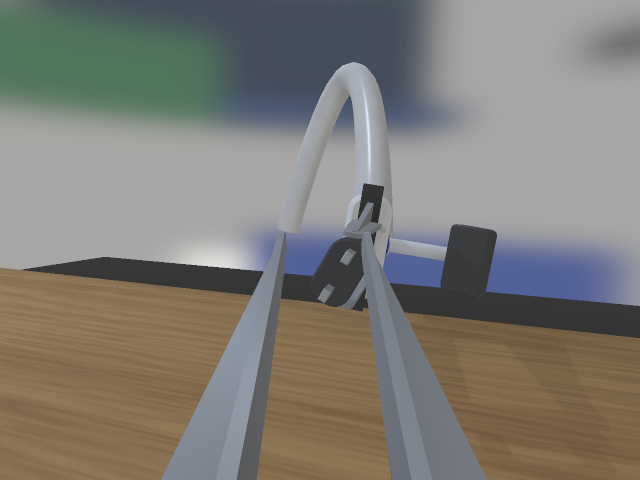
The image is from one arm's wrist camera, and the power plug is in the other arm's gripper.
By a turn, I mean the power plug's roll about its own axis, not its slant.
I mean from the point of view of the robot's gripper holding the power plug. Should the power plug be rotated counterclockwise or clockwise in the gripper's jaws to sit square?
Clockwise
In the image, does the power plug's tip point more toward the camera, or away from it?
Toward
